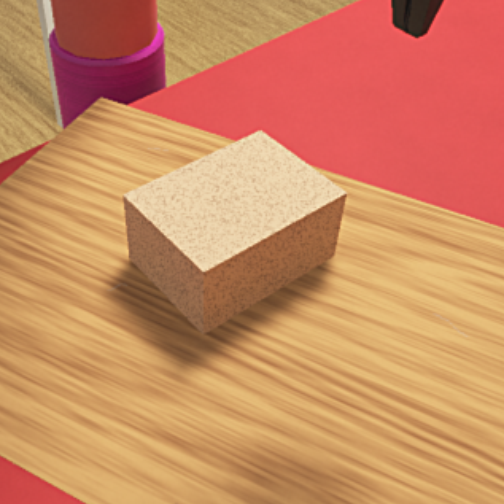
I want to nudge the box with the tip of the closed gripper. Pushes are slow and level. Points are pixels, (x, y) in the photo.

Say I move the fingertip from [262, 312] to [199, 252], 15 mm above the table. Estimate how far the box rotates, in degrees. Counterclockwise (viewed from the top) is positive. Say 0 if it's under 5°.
-32
